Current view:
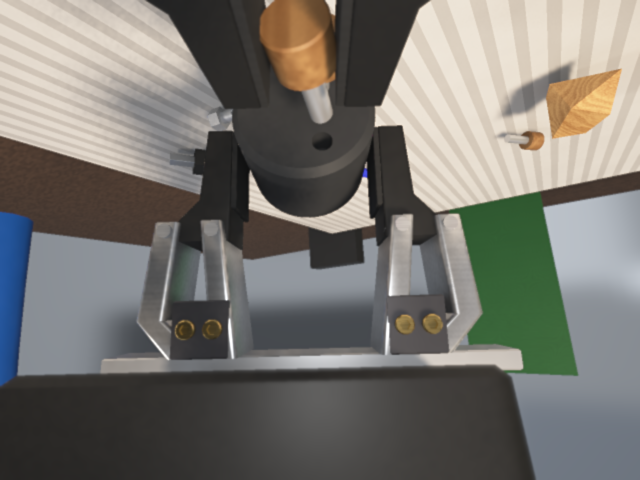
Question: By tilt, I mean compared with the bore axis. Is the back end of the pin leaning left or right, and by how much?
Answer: Left, 10°
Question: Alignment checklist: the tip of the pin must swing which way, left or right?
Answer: left
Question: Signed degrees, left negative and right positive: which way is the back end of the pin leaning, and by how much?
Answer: -10°
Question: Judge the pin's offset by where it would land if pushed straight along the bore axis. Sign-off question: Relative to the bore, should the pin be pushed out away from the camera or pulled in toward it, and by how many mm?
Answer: In toward the camera, 1.7 mm
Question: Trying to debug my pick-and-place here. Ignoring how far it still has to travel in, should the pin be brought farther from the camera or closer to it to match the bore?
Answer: Closer
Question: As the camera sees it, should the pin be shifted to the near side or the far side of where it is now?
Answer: the near side
